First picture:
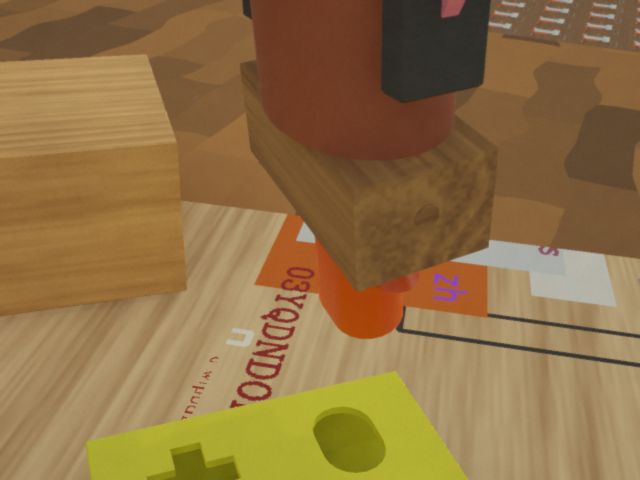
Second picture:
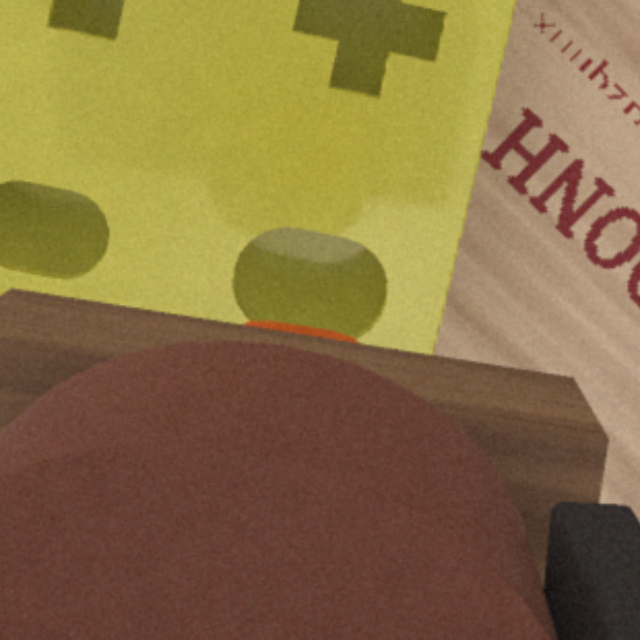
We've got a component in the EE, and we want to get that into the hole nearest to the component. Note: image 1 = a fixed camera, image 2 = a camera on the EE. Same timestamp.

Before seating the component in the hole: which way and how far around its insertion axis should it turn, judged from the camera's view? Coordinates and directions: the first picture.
clockwise 3.5°
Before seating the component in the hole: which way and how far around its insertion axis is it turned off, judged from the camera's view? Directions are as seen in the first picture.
counterclockwise 3.5°
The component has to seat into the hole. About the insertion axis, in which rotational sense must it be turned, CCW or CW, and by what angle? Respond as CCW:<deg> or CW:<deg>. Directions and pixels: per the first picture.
CW:3.5
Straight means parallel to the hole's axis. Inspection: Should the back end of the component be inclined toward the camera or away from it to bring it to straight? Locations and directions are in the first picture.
The back end should be inclined 6.3° away from the camera.
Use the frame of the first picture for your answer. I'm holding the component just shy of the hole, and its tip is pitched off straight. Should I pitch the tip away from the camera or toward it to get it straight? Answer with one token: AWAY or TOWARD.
TOWARD
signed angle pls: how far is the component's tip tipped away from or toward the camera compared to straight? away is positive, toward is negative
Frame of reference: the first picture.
+6.3°
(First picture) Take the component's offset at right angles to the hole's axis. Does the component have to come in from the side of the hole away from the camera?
No
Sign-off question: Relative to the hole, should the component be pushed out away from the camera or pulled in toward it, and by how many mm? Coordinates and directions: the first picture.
Out away from the camera, 2 mm
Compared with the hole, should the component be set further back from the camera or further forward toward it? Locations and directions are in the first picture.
Further back
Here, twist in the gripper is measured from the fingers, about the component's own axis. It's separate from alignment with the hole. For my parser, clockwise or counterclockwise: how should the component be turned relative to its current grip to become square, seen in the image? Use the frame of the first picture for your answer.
counterclockwise
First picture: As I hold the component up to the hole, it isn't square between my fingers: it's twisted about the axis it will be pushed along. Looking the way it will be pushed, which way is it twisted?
Clockwise
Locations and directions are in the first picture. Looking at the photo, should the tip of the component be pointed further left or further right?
It should be pointed further left.
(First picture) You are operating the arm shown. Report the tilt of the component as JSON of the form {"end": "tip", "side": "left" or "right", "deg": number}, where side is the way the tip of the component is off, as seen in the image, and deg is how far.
{"end": "tip", "side": "right", "deg": 4.6}
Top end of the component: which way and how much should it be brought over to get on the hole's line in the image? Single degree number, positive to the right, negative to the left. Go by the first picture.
4.6°
